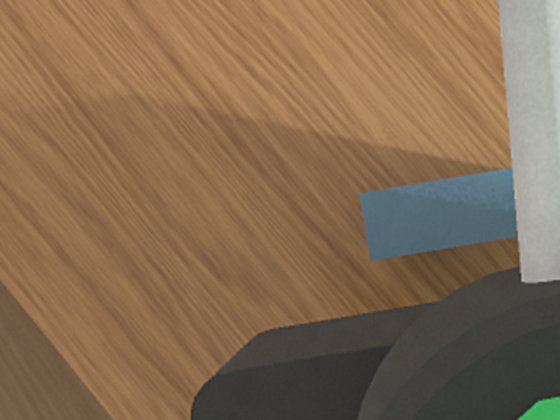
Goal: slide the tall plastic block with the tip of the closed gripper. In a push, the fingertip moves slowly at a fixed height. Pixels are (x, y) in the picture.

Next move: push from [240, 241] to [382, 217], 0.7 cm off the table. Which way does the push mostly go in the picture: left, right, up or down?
right

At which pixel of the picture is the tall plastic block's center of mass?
[448, 209]

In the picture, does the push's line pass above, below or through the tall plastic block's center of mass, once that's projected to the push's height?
Through it

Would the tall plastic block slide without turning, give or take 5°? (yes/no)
yes
